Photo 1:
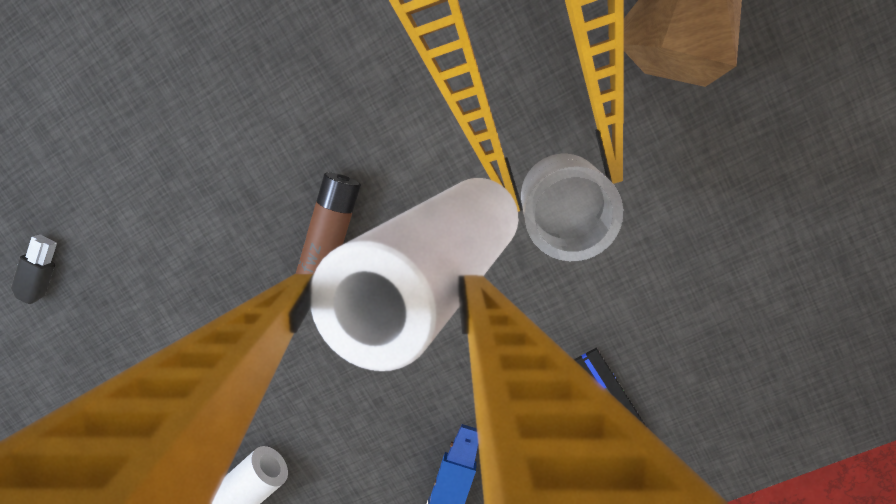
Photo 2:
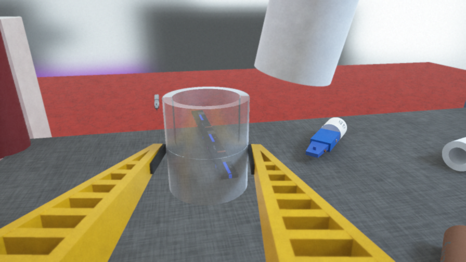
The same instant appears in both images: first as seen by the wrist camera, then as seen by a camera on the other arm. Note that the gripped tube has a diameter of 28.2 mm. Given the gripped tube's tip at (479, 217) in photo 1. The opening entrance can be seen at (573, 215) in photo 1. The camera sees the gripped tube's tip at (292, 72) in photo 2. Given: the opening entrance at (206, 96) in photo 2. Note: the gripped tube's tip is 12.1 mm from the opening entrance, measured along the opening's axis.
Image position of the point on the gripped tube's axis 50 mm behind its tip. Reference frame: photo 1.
(436, 252)

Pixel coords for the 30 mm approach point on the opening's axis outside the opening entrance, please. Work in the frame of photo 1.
(584, 235)

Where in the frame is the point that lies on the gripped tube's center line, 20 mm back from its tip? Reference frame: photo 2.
(308, 15)

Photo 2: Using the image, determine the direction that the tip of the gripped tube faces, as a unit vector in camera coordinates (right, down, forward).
[-0.19, 0.89, 0.42]

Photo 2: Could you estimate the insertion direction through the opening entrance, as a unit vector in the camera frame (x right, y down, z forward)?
[0.00, 0.94, 0.35]

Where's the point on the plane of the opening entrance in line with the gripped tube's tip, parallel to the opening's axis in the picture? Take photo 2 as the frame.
(289, 104)

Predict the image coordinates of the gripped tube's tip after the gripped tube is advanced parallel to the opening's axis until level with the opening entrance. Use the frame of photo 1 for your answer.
(480, 210)

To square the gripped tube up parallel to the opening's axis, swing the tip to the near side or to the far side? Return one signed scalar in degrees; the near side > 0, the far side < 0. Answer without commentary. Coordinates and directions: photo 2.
4

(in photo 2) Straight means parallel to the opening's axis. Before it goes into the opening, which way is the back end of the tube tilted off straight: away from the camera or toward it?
The back end is tilted 4° toward the camera.

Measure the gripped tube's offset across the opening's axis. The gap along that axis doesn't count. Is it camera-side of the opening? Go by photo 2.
Yes.

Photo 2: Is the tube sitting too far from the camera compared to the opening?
No

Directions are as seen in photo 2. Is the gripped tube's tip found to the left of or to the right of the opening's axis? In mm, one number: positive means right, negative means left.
33.1

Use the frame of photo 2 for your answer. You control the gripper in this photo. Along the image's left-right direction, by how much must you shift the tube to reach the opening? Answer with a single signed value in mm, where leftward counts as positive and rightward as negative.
+33.1 mm

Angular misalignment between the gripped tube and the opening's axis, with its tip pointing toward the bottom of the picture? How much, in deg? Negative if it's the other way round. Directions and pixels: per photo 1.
1

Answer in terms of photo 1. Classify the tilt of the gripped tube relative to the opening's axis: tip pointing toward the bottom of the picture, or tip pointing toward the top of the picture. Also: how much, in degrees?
Down, 1 degree

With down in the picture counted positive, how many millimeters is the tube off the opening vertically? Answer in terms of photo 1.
-1.2 mm

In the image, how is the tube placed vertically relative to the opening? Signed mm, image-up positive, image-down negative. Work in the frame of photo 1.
+1.2 mm
